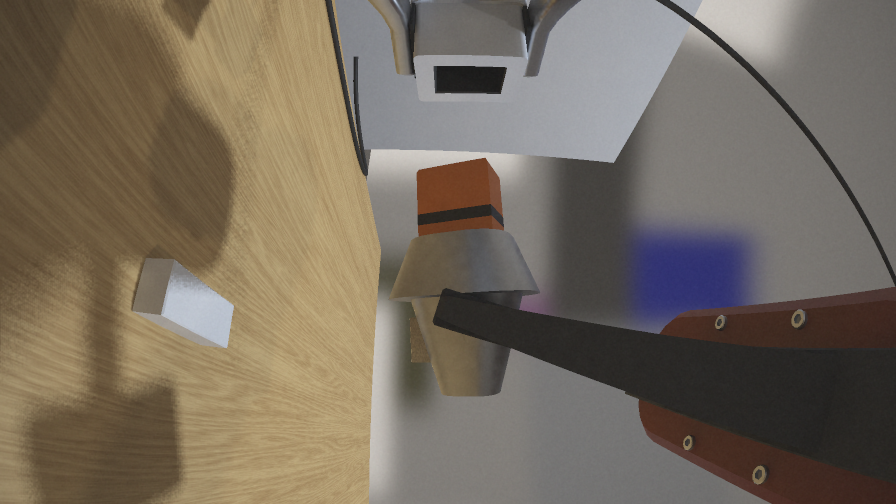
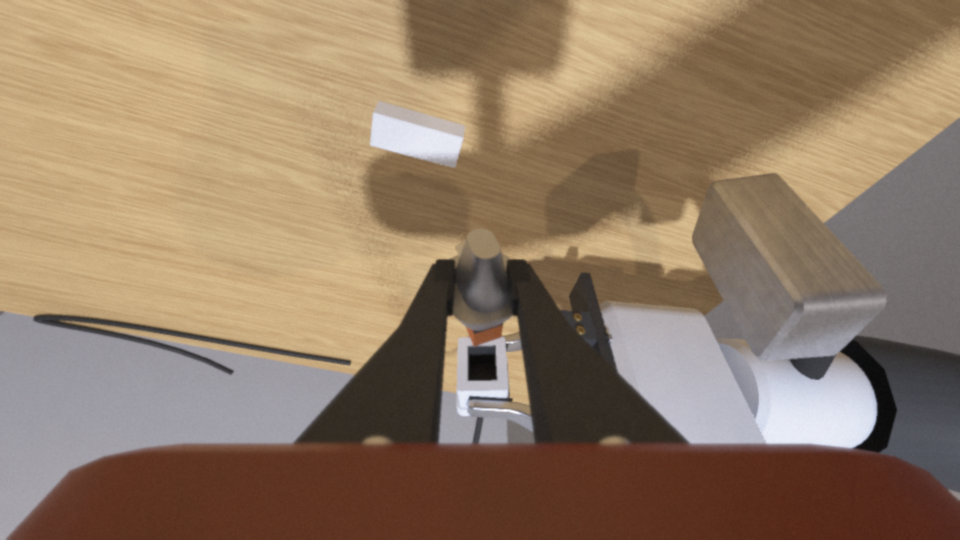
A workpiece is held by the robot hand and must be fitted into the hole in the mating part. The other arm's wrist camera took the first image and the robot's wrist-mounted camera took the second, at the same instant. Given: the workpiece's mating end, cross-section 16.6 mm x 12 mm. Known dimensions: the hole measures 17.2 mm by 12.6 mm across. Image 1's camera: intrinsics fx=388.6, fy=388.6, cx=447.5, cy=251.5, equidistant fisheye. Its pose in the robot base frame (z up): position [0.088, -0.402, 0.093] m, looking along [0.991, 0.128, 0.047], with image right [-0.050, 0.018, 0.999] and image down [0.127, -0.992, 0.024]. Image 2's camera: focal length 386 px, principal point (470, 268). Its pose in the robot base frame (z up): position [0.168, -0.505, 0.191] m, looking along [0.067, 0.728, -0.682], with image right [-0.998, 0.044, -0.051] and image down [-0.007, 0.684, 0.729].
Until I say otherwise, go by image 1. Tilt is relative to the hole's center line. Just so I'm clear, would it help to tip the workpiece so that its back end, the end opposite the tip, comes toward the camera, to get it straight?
No

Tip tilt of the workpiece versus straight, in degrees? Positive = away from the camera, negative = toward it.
+2.4°

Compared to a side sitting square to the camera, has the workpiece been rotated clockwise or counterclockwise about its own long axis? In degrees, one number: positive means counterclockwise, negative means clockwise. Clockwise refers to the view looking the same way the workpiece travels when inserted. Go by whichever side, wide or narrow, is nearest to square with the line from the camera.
17.3

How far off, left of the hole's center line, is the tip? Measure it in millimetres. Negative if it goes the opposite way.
2.8

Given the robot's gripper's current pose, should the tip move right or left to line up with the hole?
Right

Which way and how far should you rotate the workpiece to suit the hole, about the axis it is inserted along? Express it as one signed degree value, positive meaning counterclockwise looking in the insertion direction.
-20.1°

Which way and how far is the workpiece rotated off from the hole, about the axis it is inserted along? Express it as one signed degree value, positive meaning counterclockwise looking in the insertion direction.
+20.1°

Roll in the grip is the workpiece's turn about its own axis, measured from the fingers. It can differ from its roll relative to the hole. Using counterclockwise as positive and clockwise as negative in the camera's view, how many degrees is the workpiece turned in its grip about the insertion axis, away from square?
+20.1°

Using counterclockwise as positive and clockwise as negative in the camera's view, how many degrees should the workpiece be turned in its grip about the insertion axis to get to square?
-20.1°

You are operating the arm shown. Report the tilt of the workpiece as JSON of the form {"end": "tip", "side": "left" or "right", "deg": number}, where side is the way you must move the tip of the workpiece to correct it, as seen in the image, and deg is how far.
{"end": "tip", "side": "right", "deg": 2.8}

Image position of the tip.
(459, 172)

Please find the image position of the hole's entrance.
(469, 80)

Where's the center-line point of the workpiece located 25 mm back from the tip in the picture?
(465, 278)

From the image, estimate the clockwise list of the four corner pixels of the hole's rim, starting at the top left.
(435, 66), (505, 68), (499, 93), (436, 92)

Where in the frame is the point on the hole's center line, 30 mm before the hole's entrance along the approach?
(471, 190)

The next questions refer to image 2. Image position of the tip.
(480, 326)

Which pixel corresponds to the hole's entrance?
(481, 362)

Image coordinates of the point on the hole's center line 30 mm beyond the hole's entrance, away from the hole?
(480, 325)

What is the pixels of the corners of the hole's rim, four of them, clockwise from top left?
(468, 346), (494, 345), (496, 379), (468, 380)

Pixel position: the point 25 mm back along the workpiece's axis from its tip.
(481, 290)

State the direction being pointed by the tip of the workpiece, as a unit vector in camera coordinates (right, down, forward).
[0.00, 0.64, 0.77]

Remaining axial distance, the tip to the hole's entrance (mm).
25.5 mm

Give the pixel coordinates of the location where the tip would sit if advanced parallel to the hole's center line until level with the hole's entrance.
(481, 357)

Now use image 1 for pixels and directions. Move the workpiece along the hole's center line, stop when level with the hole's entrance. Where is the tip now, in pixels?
(458, 80)

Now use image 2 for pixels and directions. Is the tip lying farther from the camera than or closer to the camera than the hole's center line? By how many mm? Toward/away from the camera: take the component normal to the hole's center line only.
2.8 mm farther
